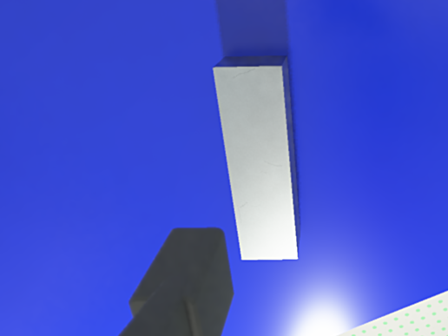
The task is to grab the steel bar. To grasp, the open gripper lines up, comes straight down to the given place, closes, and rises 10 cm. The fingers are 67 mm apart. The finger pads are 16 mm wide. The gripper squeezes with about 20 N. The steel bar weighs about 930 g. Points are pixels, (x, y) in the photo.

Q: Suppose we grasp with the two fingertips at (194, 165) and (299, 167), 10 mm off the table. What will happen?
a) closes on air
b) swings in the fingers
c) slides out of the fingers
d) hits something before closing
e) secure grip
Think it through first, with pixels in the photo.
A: Way in: clear.
The fingers overlap it by 14 mm from their tips.
Width at the pads: 37 mm
Once gripped, the pads press on it head-on.
Weight: about 930 g
Center of mass: (263, 163), 3 mm horizontally from the middle of where it's gripped
The pads can hold that.
Answer: e
